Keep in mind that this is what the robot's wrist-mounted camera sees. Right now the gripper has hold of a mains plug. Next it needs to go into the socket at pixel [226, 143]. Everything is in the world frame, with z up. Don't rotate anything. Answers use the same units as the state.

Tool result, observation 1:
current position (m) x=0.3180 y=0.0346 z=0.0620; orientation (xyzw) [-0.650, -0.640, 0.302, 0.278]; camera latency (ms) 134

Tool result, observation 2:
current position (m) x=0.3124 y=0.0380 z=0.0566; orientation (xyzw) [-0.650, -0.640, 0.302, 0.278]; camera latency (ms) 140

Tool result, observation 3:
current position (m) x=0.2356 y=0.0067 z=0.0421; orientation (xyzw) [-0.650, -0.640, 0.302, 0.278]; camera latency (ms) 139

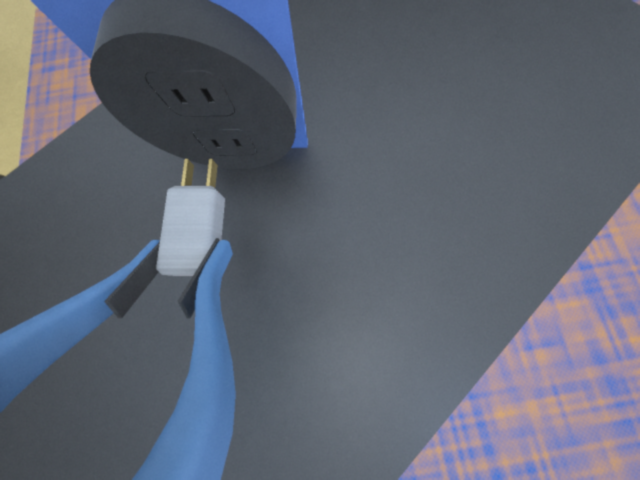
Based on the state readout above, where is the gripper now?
x=0.2356 y=0.0067 z=0.0421
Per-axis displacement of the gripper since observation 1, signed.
x=-0.0824 y=-0.0279 z=-0.0199
